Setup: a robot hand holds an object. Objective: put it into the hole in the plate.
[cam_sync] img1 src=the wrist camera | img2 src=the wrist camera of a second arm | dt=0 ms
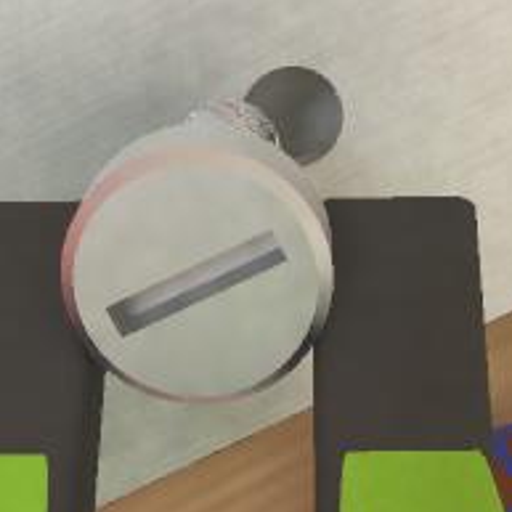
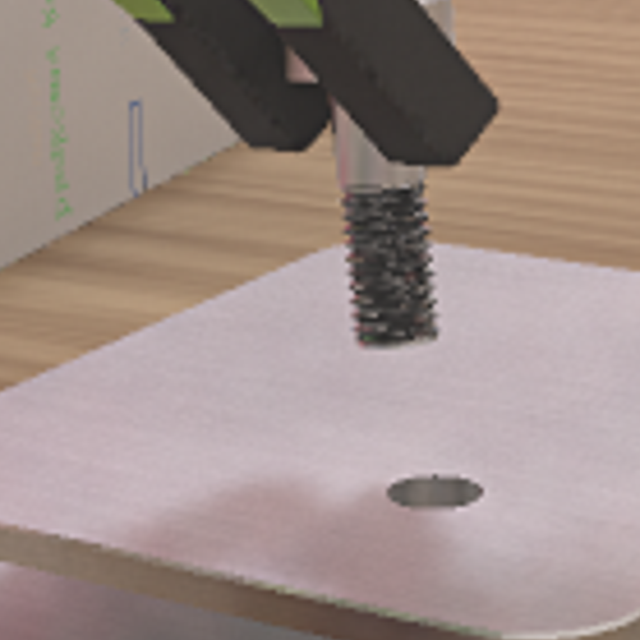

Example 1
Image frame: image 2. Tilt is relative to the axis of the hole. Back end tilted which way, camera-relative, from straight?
Away from the camera.
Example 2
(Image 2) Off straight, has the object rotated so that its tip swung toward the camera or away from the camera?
Toward the camera
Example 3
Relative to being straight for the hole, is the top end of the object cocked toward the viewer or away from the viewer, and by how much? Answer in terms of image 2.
Away from the viewer, 6°
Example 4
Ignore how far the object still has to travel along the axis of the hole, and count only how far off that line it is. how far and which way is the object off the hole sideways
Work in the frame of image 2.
3.1 mm left
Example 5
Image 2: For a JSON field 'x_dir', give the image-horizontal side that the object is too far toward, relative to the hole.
left
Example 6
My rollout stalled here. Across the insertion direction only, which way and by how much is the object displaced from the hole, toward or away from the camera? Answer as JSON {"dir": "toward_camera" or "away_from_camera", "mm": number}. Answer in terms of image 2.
{"dir": "away_from_camera", "mm": 5.3}
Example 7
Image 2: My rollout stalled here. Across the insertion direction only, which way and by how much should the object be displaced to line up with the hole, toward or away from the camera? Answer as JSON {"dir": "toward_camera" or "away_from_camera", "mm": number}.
{"dir": "toward_camera", "mm": 5.3}
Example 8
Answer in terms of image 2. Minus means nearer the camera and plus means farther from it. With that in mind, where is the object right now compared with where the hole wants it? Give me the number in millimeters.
+5.3 mm
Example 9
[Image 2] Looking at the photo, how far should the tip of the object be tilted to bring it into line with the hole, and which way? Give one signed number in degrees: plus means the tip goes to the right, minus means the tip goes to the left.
-4°
